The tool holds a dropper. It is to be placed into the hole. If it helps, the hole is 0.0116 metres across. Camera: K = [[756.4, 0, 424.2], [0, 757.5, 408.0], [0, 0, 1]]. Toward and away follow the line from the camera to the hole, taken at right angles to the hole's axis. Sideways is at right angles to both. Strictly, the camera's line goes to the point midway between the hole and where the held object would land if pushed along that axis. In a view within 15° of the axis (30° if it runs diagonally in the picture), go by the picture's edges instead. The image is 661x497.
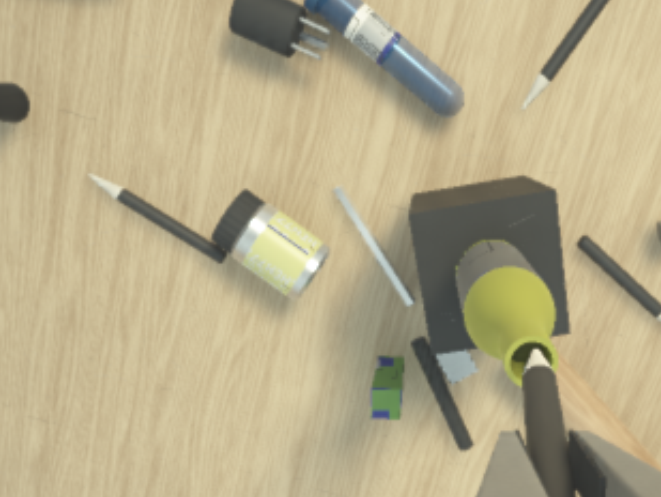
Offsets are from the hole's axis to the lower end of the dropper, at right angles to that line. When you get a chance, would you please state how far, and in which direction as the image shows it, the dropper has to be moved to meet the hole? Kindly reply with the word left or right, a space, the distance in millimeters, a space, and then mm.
left 2.3 mm
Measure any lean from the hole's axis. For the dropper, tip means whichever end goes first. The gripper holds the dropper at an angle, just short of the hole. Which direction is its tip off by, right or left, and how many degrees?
Right, 7 degrees
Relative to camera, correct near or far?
Far
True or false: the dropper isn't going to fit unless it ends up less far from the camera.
False
